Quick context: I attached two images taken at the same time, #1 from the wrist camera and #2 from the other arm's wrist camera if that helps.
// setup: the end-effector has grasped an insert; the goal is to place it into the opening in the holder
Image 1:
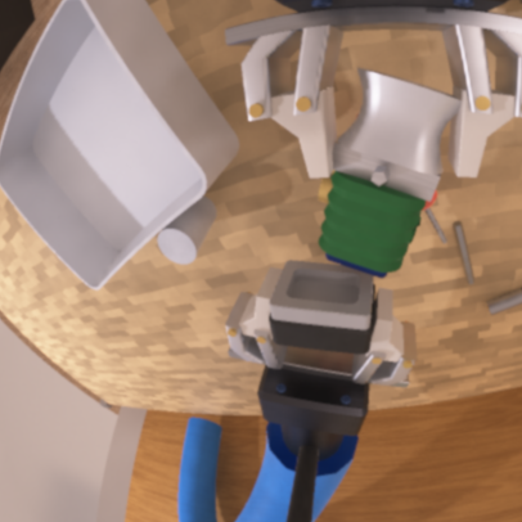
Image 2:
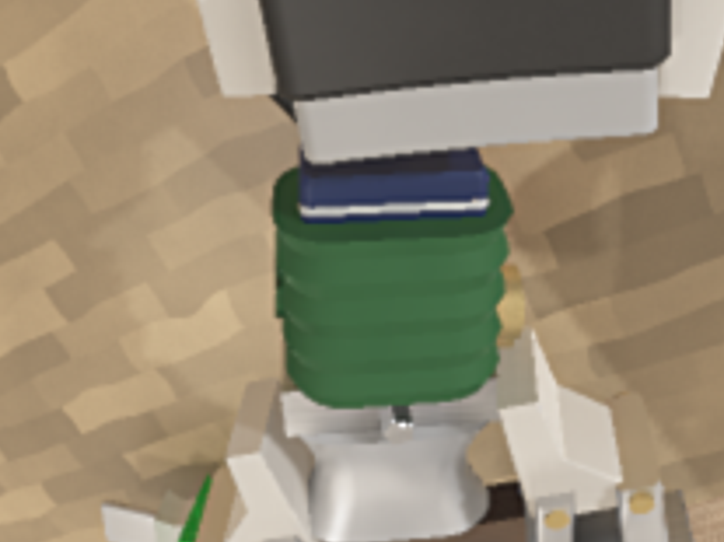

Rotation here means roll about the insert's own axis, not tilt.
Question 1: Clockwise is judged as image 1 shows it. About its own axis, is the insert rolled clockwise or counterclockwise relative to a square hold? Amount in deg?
10 degrees clockwise
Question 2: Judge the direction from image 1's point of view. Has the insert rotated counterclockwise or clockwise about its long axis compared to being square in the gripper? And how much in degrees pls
10 degrees clockwise
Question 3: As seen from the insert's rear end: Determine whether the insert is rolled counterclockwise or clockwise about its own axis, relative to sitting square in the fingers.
Clockwise
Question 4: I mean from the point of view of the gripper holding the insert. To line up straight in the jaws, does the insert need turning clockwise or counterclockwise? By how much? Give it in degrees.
10 degrees counterclockwise
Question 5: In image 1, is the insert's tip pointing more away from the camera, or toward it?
Away
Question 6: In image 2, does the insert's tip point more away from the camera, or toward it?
Toward
